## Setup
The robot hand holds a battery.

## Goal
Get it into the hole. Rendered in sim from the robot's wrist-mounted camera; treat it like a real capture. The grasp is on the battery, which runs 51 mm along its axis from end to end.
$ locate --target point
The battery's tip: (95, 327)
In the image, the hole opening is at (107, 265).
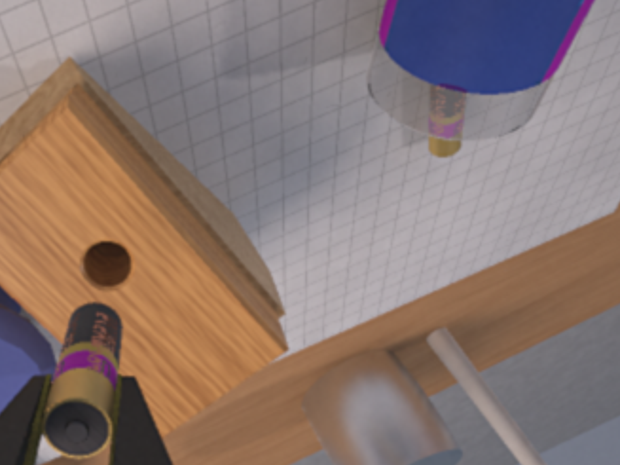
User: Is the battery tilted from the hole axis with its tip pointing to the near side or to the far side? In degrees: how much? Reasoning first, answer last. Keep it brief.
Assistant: If it were straight, the battery would be seen about 27° from end-on
It's seen about 24° from end-on
Its rear end leans 27 - 24 = 3° to the near side, so its tip points to the far side
Answer: 3° to the far side

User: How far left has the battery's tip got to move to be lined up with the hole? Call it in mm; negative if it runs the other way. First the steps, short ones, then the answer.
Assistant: Tip at (95, 327), hole at (107, 265)
Gap along the axis ≈ 44.0 mm
Pushed straight in, it lands at (106, 264)
Its miss has a component of 1.3 px left
Scale that way ≈ 3.16 px/mm
Offset = 1.3 / 3.16 = 0.4 mm
Answer: -0.4

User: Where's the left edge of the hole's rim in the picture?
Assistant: (83, 261)

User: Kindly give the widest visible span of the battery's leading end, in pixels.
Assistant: 55

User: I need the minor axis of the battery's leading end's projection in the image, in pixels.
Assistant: 49

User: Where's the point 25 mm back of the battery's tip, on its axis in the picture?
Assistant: (87, 371)

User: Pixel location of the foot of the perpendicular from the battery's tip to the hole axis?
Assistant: (97, 327)

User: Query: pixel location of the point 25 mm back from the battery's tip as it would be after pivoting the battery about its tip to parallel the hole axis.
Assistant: (87, 375)
